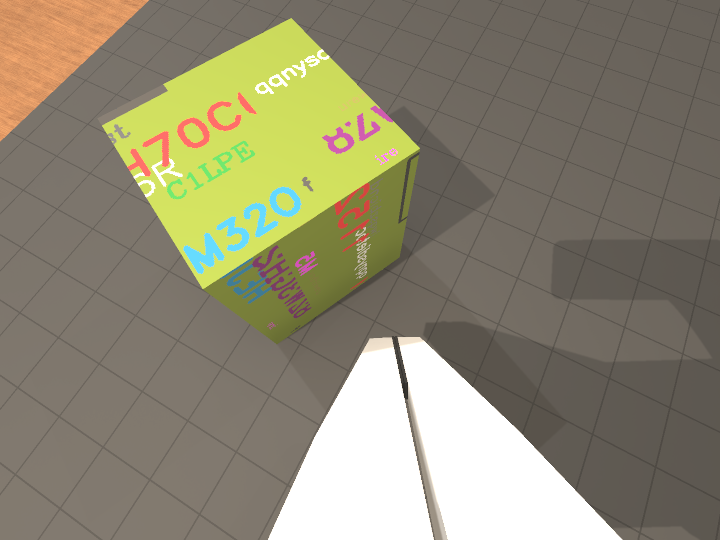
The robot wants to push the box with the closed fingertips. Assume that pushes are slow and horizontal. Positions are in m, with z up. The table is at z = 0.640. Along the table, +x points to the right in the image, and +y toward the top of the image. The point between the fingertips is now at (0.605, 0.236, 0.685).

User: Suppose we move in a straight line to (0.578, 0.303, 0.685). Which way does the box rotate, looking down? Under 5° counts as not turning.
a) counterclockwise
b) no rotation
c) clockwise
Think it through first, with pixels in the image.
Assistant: The push goes from (394, 343) to (326, 187).
In the image, it goes mostly up.
The center of mass is at (283, 203).
The push's line passes right of the center of mass.
Pushing up, right of the center of mass, turns it counterclockwise.
Answer: a
